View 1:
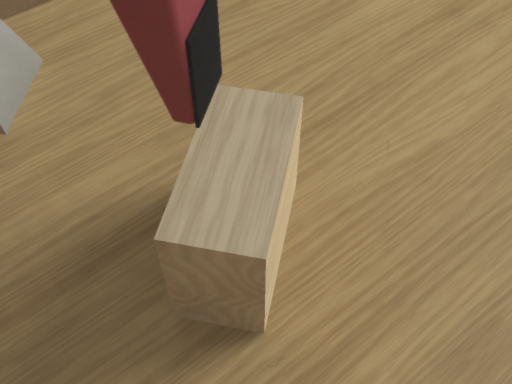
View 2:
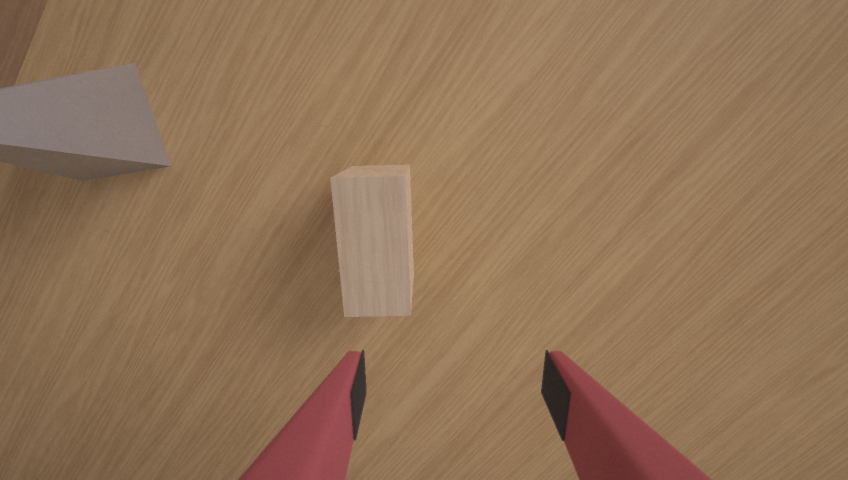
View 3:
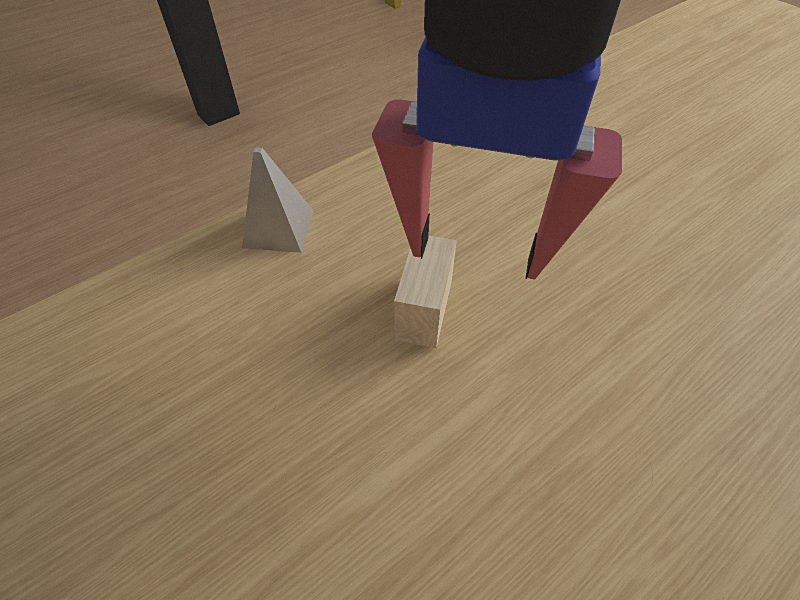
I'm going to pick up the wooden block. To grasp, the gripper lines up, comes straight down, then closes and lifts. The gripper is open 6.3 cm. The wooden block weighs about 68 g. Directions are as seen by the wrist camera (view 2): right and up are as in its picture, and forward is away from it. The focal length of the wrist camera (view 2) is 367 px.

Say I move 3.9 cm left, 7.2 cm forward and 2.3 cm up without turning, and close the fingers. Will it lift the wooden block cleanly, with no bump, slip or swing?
Yes.

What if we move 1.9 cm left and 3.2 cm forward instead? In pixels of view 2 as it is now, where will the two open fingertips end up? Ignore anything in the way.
(333, 345) and (475, 345)

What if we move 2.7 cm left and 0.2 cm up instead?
(289, 366) and (466, 366)

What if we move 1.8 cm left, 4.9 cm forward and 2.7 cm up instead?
(344, 280) and (473, 280)

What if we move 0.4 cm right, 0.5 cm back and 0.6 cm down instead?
(376, 393) and (560, 393)

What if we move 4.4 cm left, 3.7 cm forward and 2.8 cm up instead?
(282, 282) and (421, 282)

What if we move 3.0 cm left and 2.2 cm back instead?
(254, 397) and (466, 397)

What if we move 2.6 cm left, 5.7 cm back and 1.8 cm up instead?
(189, 384) and (504, 384)
